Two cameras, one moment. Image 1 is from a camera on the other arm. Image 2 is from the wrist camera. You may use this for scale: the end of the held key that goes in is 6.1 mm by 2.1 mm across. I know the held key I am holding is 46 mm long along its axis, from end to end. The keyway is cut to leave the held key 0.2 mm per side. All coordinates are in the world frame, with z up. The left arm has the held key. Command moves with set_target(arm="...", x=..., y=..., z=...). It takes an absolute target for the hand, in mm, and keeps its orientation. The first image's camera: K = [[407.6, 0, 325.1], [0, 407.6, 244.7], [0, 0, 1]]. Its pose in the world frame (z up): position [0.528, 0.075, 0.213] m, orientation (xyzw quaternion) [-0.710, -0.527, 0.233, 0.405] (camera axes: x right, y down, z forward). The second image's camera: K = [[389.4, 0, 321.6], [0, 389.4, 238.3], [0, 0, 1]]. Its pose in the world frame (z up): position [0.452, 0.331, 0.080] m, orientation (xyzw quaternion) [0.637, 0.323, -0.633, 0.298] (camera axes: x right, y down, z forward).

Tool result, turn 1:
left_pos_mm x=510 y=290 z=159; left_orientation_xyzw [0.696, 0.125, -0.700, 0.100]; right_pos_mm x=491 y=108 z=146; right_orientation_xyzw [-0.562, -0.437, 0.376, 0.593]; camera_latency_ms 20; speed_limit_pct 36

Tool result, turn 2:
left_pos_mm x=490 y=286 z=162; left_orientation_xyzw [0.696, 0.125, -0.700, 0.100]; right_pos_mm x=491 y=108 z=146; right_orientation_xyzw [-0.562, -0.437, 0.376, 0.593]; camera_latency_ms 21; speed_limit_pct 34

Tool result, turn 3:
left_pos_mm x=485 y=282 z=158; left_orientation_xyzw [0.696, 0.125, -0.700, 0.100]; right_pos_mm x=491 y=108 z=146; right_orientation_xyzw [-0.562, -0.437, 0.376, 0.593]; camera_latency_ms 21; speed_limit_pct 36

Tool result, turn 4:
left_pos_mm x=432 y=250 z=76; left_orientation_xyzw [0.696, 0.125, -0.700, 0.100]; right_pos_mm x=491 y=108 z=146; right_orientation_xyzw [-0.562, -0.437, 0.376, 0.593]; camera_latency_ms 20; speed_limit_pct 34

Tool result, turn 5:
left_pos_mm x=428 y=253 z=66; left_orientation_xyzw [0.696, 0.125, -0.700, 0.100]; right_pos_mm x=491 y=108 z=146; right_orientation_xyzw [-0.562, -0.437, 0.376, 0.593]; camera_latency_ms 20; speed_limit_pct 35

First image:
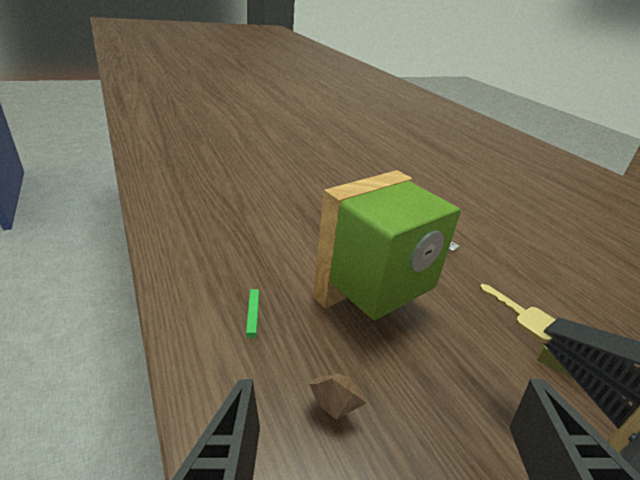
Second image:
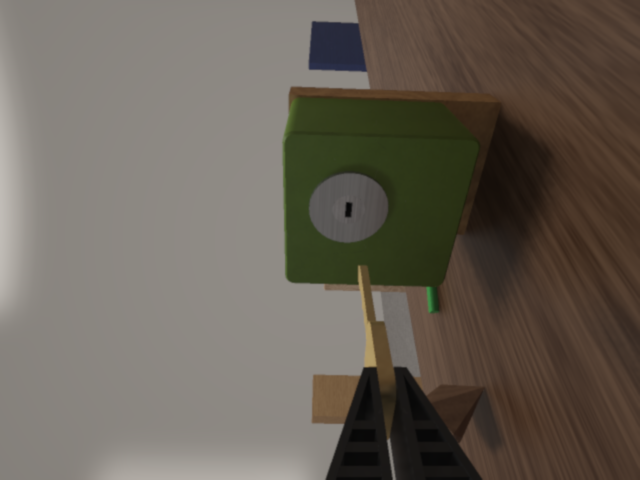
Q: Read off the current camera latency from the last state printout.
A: 20 ms
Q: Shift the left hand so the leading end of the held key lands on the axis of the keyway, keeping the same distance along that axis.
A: set_target(arm="left", x=429, y=250, z=67)
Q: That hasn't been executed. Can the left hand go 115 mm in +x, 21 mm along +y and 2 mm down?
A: set_target(arm="left", x=543, y=274, z=64)
